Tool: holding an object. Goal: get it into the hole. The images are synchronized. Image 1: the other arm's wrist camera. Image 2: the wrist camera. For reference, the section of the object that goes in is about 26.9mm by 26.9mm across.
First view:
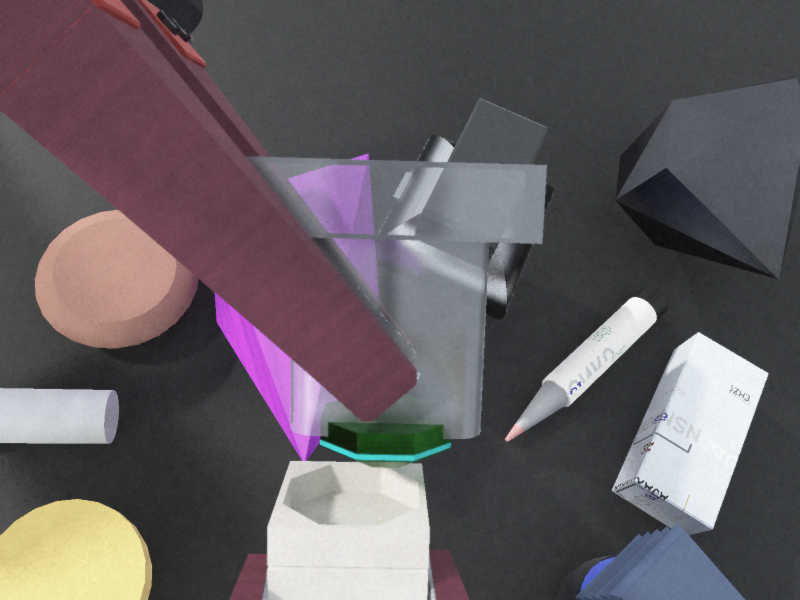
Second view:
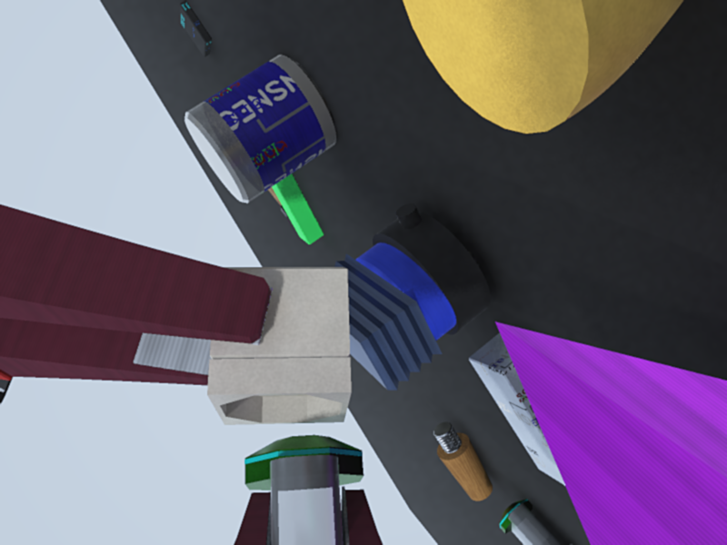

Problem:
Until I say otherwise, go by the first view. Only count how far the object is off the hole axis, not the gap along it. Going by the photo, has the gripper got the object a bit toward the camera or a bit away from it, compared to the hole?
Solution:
A bit away from the camera, 5 mm.
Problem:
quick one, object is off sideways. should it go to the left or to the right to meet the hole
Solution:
to the left
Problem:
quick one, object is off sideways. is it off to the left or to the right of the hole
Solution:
to the right
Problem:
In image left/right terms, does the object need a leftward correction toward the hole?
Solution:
Yes
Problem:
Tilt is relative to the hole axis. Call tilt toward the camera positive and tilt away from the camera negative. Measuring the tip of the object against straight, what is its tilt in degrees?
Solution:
+2.2°
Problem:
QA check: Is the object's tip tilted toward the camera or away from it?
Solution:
The tip is tilted 2.2° toward the camera.
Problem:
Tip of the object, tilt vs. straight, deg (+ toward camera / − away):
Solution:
2.2°
